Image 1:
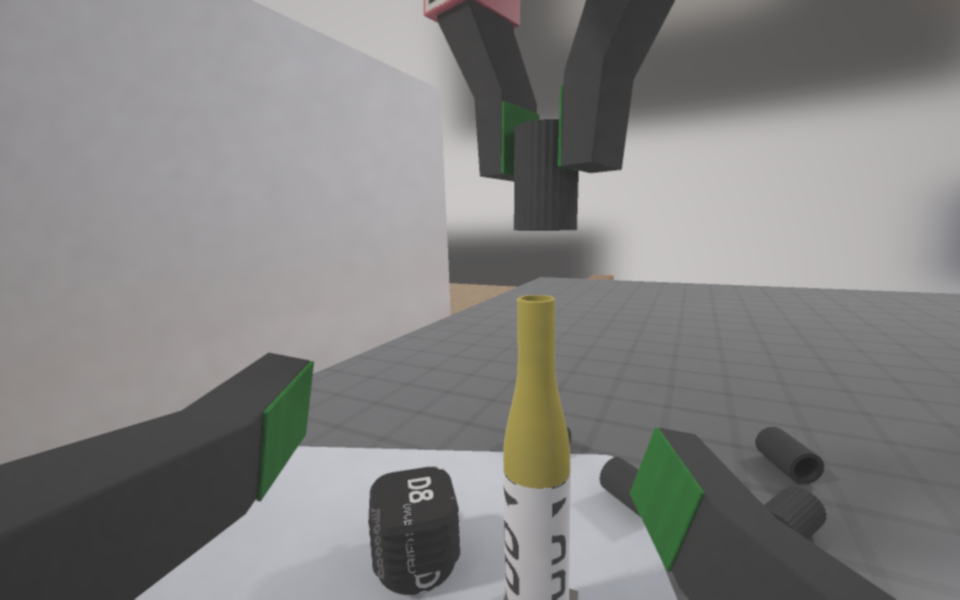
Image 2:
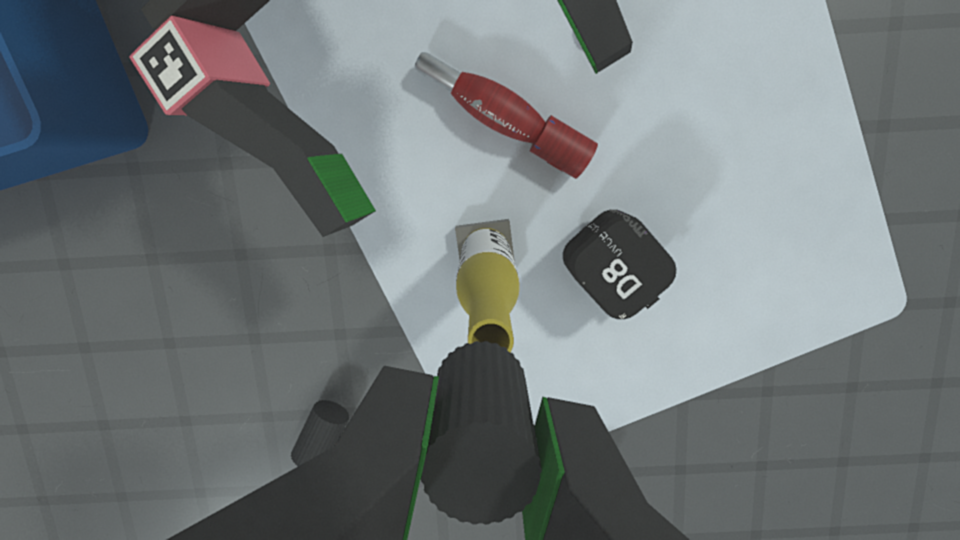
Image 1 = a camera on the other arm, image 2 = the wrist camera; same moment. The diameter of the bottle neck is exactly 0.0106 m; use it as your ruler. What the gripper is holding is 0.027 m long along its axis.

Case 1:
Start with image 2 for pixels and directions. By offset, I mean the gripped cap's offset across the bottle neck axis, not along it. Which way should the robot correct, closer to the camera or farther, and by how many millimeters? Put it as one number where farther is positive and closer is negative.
-0.9 mm

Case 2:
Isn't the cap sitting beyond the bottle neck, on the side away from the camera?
Yes

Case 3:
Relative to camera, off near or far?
Far

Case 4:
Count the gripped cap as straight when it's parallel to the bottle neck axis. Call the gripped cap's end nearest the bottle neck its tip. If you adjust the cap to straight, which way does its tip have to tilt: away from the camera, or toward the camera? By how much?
Away from the camera, 3 degrees

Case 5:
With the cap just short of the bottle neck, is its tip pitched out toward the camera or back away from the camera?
Out toward the camera

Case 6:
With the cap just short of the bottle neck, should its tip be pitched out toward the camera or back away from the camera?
Back away from the camera

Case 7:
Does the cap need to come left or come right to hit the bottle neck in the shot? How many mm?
Right, 2.3 mm

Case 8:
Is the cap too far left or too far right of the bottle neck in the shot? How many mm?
Left, 2.3 mm

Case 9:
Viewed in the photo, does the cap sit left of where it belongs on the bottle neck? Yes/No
Yes
